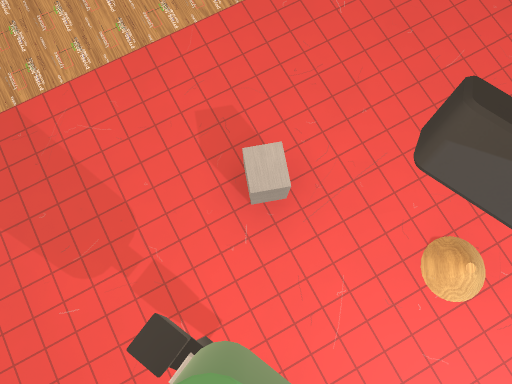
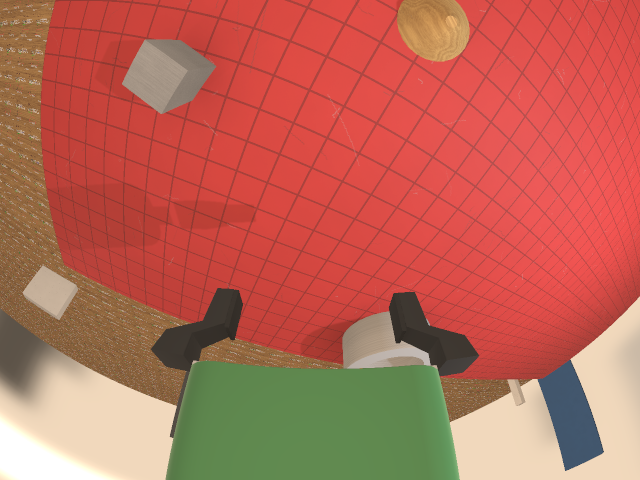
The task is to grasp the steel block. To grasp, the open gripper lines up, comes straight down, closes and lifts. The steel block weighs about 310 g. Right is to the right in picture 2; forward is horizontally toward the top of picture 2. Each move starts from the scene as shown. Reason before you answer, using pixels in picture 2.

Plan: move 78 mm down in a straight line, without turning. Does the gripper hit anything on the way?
Path of the gripper's tip: [316, 300] to [317, 216]
Height above the table: 85 mm to 7 mm
Nothing is in the way.
Answer: No.

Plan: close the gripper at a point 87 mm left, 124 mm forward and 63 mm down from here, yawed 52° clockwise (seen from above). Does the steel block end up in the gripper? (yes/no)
Open fingertips: [128, 18] and [205, 97]
Their height above the table: 23 mm
Way in: clear.
The fingers overlap it by 19 mm from their tips.
Width at the pads: 35 mm
Once gripped, the pads press on it about 10° from head-on.
Weight: about 310 g
Center of mass: [170, 72], 6 mm horizontally from the middle of where it's gripped
The pads can hold that.
Answer: yes
